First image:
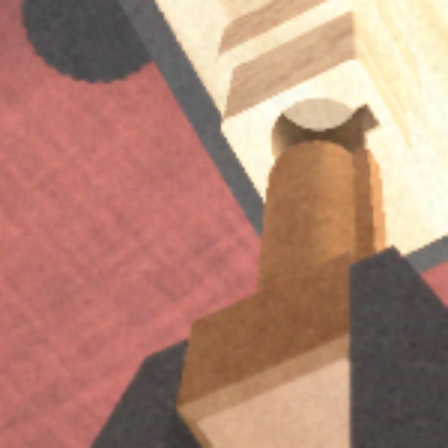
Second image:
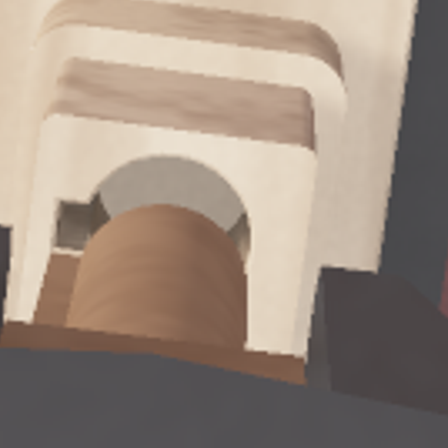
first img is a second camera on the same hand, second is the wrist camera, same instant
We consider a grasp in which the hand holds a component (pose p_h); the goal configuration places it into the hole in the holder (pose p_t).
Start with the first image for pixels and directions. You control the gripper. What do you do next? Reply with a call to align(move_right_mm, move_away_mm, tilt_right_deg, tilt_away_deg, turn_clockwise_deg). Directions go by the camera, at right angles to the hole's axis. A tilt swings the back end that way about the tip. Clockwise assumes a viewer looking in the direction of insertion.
align(0.0, -0.1, 0, 0, 0)
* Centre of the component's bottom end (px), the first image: (316, 185)
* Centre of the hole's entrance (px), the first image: (317, 142)
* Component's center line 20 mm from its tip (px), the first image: (314, 281)
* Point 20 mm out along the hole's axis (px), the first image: (316, 224)
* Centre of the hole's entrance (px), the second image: (166, 239)
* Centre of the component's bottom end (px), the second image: (161, 288)
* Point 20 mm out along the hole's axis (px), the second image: (154, 335)
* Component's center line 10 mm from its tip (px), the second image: (154, 339)
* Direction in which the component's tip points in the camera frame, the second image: [-0.03, -0.21, 0.98]
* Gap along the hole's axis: 1.10 cm
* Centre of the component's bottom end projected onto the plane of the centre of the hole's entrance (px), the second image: (167, 238)
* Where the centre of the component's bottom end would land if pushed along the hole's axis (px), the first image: (317, 143)
